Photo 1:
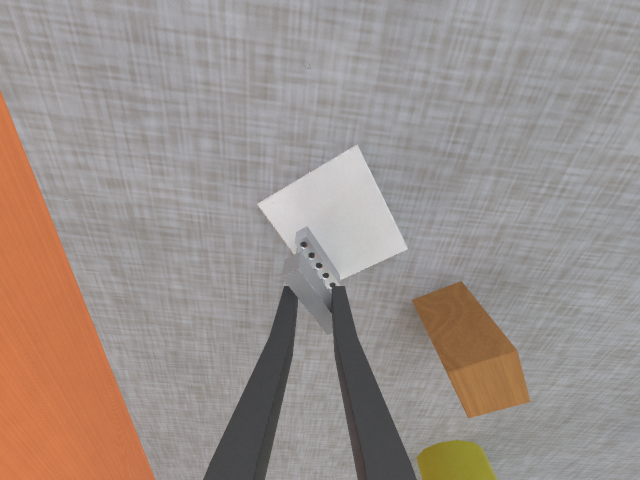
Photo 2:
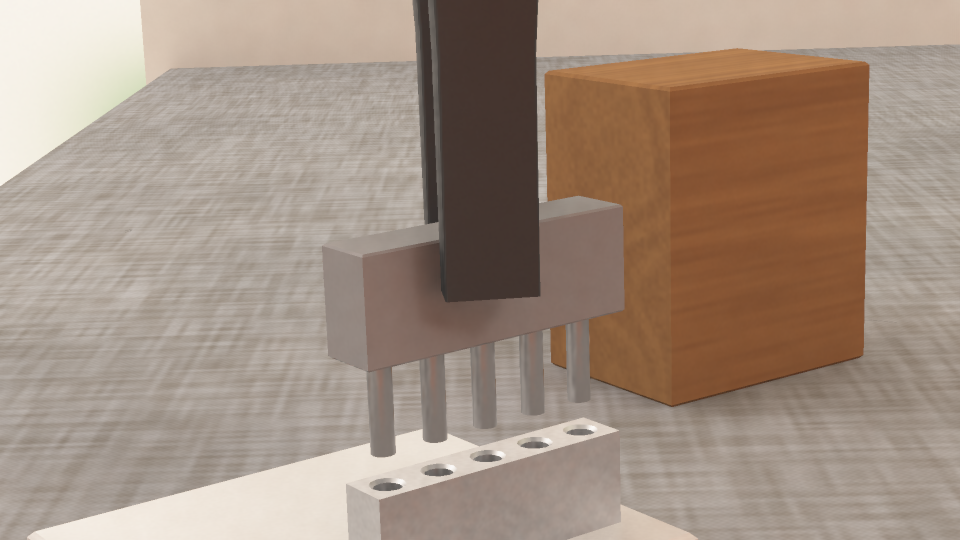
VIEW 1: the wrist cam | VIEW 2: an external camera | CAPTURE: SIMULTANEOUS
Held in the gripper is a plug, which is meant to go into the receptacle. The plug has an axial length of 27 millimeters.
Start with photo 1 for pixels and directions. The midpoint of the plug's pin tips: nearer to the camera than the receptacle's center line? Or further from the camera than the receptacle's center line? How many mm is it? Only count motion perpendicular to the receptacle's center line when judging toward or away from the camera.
0.4 mm nearer
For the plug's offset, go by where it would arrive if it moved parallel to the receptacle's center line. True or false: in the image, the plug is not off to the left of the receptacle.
False
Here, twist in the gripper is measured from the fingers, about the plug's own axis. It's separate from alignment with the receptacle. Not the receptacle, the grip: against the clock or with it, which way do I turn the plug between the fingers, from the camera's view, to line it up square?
with
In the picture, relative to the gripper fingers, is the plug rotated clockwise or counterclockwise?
It's rotated counterclockwise.
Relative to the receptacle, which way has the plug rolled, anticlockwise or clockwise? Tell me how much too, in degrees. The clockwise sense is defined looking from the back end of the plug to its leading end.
0 degrees
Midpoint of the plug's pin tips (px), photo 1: (315, 270)
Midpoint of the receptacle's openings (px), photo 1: (319, 266)
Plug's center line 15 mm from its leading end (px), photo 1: (314, 288)
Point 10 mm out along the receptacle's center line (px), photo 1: (319, 276)
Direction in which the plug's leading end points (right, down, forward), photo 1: [0.00, -0.46, 0.89]
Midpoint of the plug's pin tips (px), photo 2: (485, 425)
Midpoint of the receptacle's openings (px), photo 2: (487, 456)
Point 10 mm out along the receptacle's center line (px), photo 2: (485, 383)
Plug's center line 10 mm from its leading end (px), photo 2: (482, 351)
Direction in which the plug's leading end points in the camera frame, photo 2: [0.03, 0.97, 0.24]
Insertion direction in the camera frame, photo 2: [0.03, 0.97, 0.23]
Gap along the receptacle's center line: 5.1 mm
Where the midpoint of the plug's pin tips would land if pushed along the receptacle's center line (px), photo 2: (486, 461)
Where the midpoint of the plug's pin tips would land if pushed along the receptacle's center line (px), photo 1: (315, 265)
